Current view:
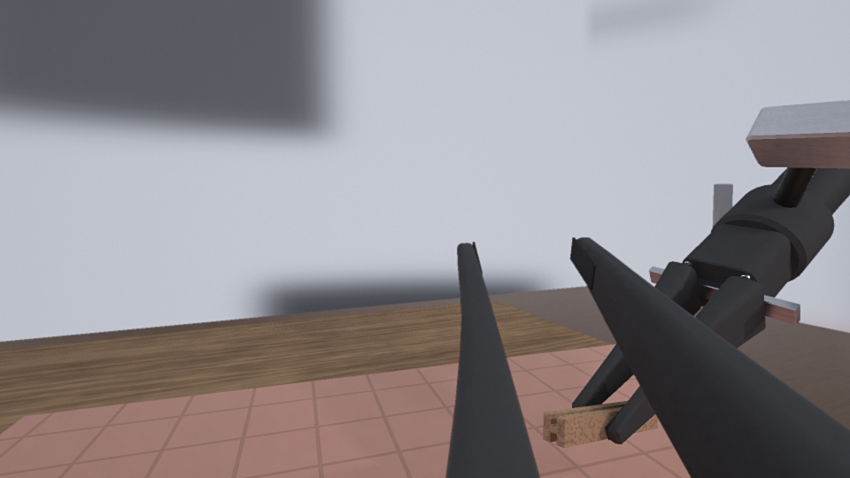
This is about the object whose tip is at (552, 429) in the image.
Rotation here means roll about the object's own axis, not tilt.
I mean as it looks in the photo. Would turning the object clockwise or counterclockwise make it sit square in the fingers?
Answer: clockwise
